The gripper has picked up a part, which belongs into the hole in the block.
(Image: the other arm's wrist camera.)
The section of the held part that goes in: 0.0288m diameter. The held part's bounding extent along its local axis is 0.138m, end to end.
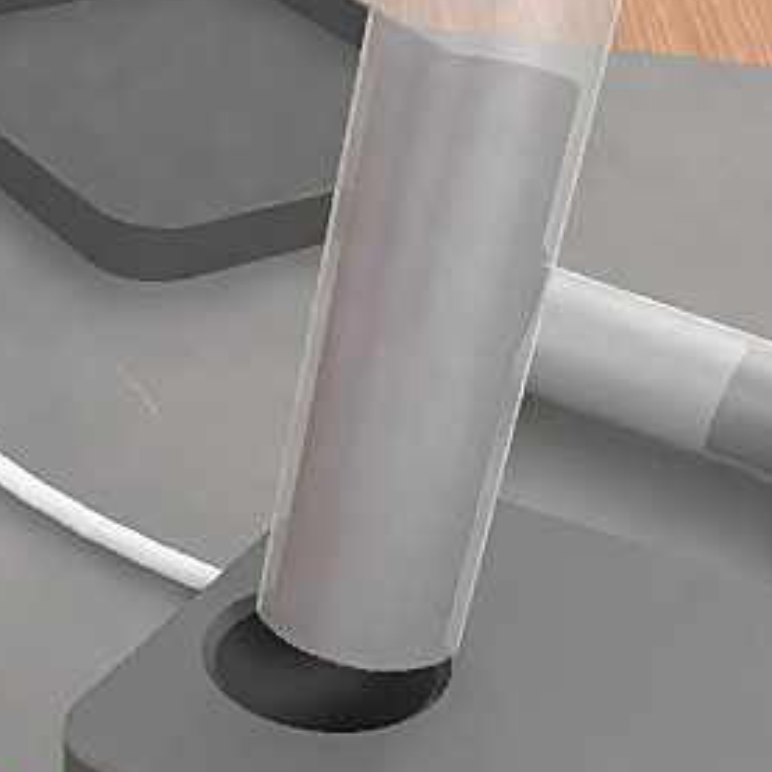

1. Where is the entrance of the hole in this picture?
[325, 654]
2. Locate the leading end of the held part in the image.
[356, 626]
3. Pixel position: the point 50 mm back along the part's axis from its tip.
[432, 282]
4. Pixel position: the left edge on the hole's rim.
[215, 642]
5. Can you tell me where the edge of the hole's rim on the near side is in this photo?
[317, 722]
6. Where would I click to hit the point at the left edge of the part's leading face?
[266, 609]
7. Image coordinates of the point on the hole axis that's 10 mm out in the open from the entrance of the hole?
[331, 596]
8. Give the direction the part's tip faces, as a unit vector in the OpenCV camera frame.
[-0.10, 0.88, 0.47]
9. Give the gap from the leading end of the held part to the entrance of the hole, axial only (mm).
3.0 mm
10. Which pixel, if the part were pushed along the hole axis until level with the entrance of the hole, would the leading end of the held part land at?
[354, 643]
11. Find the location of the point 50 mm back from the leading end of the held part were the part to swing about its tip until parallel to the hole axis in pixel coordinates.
[393, 303]
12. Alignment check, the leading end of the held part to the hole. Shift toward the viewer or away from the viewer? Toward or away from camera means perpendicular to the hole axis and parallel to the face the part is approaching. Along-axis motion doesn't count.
Toward
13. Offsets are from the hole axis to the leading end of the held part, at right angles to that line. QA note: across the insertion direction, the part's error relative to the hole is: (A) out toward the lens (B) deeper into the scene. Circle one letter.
B
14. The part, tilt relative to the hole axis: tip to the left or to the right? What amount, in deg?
Left, 5 deg
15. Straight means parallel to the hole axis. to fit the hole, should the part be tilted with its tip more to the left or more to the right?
right
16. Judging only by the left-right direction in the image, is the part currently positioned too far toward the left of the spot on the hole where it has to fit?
No
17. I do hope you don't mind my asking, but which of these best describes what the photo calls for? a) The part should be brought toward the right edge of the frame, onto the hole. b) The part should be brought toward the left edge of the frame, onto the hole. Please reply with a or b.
b
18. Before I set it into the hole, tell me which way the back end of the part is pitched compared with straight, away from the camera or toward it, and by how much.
Away from the camera by 10°
